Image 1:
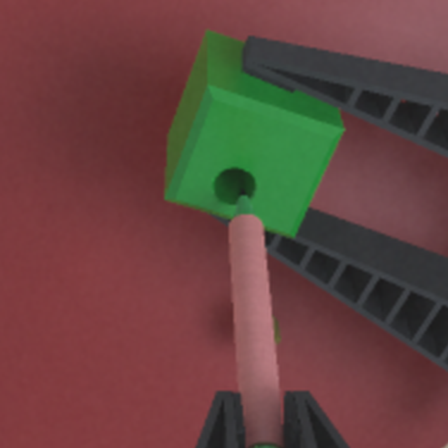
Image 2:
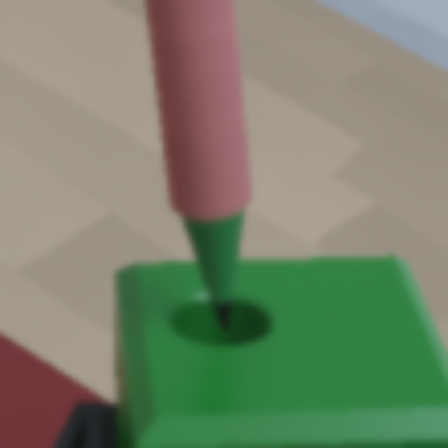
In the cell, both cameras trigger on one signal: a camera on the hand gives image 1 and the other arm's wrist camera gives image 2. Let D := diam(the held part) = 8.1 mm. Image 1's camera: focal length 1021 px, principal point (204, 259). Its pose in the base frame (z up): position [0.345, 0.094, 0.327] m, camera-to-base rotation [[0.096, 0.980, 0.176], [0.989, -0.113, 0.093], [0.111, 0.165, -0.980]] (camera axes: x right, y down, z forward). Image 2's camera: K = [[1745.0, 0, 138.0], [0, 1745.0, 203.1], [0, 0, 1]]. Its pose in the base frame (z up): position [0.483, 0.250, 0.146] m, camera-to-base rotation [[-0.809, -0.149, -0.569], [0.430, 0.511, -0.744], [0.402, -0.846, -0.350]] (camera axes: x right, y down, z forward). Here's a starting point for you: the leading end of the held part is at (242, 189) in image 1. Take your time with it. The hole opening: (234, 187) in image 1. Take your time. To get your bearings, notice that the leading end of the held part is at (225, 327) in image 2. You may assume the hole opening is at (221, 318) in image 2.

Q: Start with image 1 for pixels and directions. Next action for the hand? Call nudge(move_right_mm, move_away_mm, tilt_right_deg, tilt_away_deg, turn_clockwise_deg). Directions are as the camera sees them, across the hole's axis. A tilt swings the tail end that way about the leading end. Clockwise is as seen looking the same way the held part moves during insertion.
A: nudge(-2.0, -0.7, 0, -8, 0)
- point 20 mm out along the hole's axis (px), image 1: (236, 229)
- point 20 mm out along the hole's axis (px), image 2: (226, 138)
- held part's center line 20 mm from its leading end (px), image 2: (206, 153)
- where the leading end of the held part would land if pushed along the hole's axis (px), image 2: (225, 329)
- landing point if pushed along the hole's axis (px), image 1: (242, 189)
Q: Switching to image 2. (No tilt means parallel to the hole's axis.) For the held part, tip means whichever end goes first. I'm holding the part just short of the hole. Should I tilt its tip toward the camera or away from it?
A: Toward the camera.
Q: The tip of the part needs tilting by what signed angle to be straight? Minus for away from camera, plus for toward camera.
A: +4°
